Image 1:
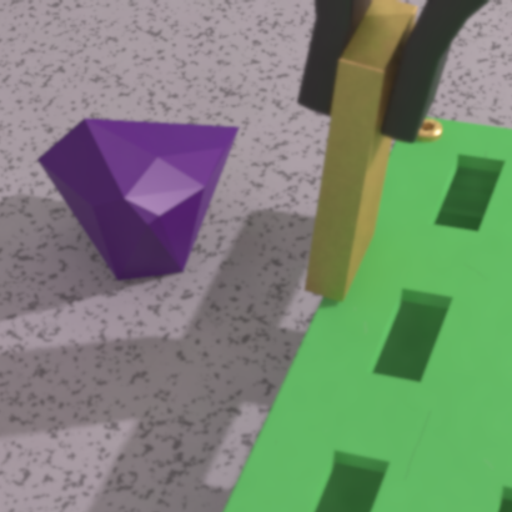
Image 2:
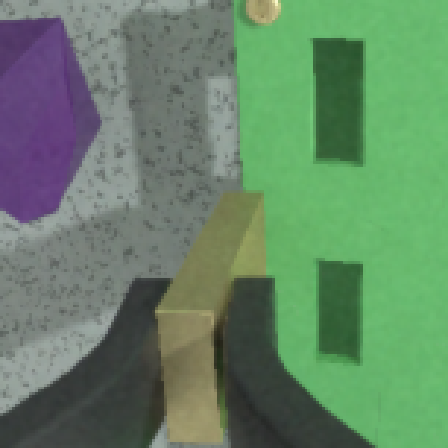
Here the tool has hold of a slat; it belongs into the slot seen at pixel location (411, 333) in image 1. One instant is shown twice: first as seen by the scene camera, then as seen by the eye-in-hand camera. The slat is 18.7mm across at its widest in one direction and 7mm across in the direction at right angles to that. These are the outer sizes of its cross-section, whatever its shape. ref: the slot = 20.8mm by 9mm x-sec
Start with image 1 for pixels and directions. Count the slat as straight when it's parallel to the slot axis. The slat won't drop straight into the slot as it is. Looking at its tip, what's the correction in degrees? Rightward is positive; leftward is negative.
+10°
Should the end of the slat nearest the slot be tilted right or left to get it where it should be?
right
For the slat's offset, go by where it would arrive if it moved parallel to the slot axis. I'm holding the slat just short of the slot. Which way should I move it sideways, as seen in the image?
Right.
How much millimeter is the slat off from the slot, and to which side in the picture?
12 mm to the left
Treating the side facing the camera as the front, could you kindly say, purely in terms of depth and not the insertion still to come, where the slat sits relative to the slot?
Behind it
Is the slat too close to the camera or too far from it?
Too far
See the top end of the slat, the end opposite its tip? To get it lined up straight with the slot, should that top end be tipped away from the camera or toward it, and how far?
Away from the camera, 2 degrees.
